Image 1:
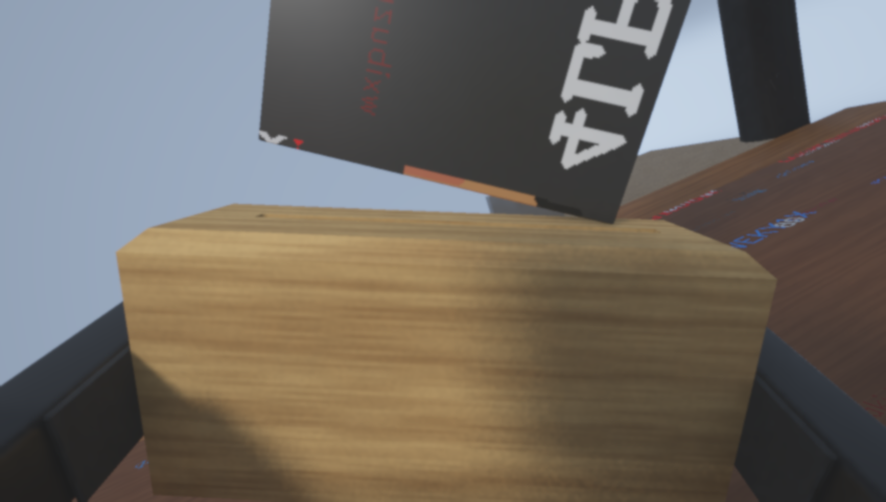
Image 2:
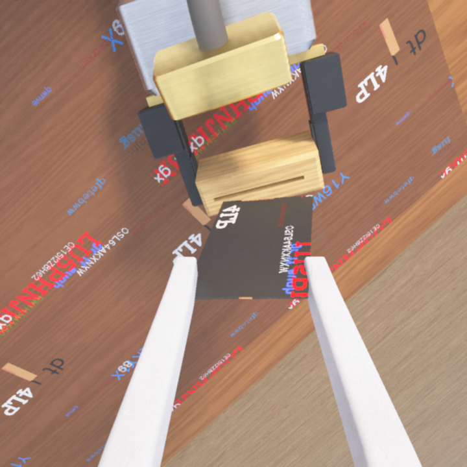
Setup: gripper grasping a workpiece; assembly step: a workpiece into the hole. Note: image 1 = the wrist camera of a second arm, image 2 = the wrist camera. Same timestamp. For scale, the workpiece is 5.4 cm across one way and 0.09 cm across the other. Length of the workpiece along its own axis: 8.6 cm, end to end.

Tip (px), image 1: (431, 181)
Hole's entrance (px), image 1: (456, 223)
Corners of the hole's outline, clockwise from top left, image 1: (254, 216), (262, 213), (654, 229), (662, 232)
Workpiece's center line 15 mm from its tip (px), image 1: (454, 75)
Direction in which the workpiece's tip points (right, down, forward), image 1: [-0.21, 0.93, 0.30]
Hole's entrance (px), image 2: (258, 188)
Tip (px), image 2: (267, 198)
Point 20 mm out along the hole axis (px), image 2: (260, 205)
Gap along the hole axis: 5 mm
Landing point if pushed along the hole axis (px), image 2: (266, 194)
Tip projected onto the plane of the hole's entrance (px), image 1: (431, 215)
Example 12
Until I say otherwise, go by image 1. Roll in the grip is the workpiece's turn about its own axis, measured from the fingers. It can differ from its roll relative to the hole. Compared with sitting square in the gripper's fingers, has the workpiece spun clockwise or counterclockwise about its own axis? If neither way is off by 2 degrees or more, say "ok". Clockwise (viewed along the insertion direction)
Counterclockwise
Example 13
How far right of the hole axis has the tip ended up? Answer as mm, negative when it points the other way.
-4
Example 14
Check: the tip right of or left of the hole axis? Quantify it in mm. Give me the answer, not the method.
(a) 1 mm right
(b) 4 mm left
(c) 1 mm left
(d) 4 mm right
b
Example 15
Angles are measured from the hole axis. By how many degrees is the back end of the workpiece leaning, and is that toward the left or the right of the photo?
10.4°, toward the right.
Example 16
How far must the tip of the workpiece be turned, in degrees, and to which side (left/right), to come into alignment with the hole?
10.4 degrees, right
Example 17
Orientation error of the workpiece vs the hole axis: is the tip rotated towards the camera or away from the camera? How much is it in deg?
3.4 degrees away
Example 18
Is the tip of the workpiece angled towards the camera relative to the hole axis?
No
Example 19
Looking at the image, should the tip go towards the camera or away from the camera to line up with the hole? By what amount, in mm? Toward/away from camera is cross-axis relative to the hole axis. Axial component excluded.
5 mm towards
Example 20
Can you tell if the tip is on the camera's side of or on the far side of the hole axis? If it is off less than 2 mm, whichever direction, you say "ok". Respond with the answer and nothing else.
Far side
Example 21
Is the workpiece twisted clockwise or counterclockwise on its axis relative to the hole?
Clockwise
